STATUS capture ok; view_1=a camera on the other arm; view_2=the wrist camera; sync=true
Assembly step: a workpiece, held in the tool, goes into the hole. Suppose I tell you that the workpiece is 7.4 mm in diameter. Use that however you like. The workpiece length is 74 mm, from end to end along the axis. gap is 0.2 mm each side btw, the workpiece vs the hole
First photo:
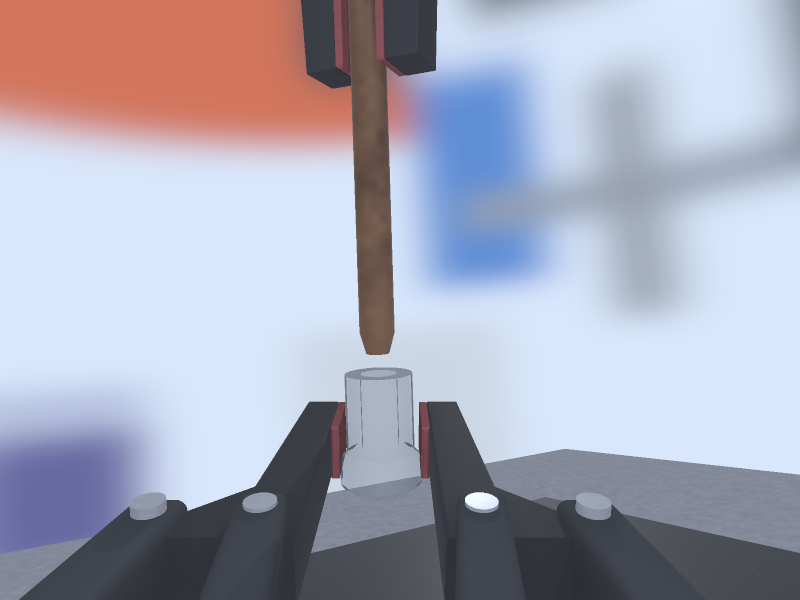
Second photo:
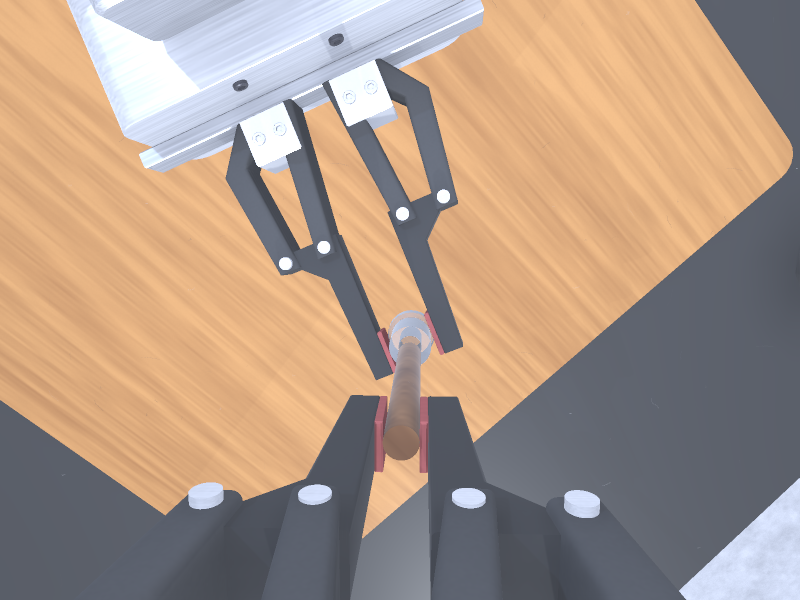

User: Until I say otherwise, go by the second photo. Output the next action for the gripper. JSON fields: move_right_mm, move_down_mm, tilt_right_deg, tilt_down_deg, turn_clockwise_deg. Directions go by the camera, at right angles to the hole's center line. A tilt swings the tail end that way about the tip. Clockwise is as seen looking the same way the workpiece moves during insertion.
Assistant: {"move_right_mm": 0.0, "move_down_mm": 0.0, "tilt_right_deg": 0, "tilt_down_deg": 0, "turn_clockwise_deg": 0}
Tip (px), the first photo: (377, 353)
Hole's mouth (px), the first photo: (378, 373)
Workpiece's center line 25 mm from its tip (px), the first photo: (373, 232)
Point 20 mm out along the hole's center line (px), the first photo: (375, 277)
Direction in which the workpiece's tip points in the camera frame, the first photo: [0.03, 1.00, 0.06]
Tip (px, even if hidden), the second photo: (409, 350)
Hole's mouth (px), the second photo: (410, 347)
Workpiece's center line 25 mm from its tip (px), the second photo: (407, 372)
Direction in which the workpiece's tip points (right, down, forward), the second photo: [0.04, -0.16, 0.99]
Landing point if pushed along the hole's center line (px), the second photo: (410, 347)
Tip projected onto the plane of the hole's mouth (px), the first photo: (378, 373)
